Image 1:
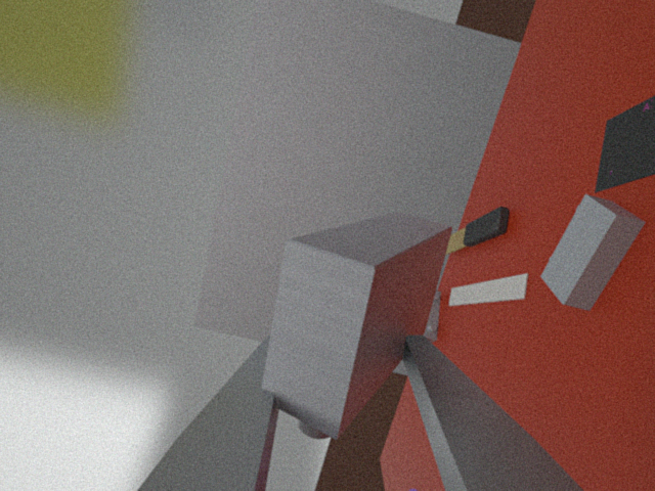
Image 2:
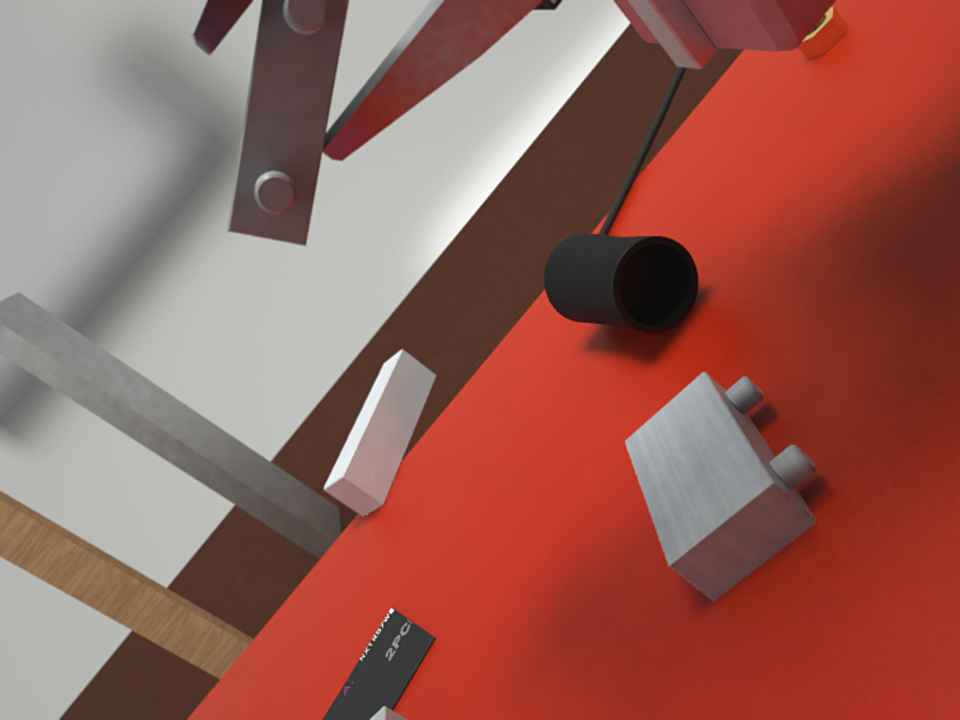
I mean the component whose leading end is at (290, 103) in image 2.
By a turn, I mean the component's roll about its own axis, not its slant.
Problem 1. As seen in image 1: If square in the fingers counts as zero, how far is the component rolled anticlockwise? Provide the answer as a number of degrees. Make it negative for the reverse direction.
-28.2

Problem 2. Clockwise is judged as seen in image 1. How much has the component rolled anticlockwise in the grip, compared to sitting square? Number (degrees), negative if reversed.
-28.2

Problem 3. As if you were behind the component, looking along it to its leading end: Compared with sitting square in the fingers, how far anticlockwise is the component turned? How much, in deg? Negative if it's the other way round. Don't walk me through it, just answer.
-28.2
